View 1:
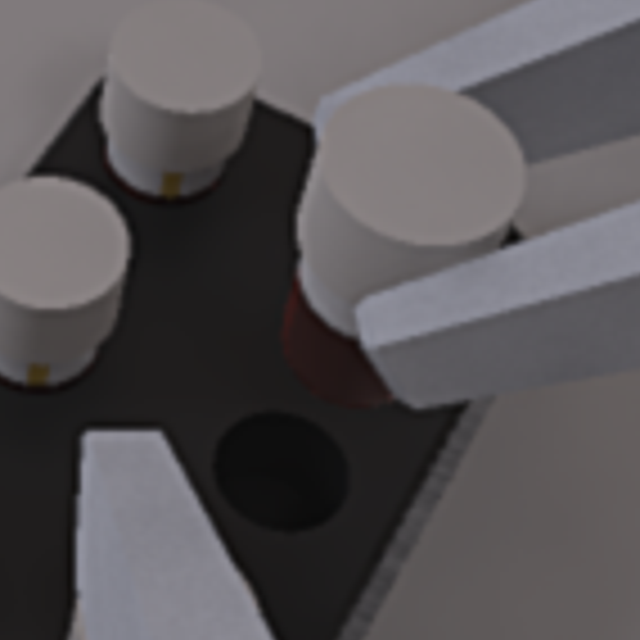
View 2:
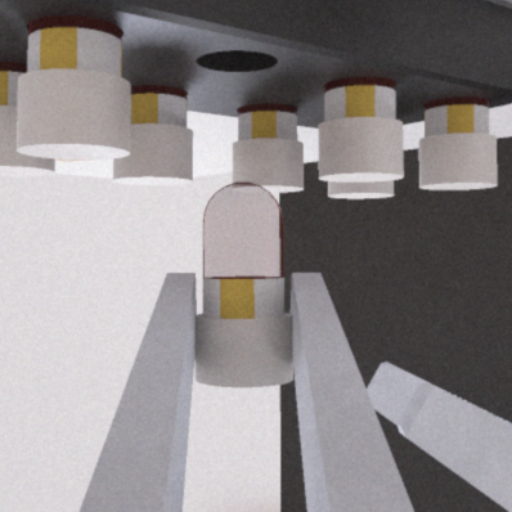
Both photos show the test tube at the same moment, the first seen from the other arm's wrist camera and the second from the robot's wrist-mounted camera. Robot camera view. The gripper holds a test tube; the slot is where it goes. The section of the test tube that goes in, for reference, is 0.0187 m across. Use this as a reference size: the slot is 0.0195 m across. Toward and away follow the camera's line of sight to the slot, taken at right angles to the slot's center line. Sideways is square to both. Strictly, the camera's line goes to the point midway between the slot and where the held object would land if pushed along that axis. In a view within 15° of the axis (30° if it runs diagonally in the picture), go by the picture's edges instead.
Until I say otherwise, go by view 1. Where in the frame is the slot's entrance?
[281, 470]
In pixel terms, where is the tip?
[343, 371]
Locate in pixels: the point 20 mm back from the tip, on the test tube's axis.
[375, 286]
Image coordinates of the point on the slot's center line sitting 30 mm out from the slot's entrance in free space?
[321, 360]
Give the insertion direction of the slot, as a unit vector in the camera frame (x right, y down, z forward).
[0.03, 0.57, 0.82]
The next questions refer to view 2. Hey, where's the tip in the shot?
[242, 182]
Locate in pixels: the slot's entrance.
[237, 61]
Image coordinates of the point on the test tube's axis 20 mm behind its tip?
[243, 269]
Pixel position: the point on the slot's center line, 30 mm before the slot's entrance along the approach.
[237, 187]
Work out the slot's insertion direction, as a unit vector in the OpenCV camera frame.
[0.00, -1.00, 0.07]
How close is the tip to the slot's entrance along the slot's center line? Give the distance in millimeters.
29 mm
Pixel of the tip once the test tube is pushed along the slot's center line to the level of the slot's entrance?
[242, 58]
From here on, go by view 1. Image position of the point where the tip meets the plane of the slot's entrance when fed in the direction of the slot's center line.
[302, 477]
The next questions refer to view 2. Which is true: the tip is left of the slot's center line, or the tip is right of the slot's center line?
Right
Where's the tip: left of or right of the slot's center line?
Right
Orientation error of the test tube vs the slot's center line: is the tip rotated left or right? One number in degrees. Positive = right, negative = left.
-0.4
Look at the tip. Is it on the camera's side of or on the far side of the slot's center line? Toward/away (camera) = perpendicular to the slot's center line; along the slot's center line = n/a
Camera's side
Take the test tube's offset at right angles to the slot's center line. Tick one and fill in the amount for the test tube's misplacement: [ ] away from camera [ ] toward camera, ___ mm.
Toward camera, 3 mm
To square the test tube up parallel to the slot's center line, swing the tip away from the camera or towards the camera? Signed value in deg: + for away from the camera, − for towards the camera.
0.6
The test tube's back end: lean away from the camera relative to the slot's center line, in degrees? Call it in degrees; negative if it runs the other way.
0.6
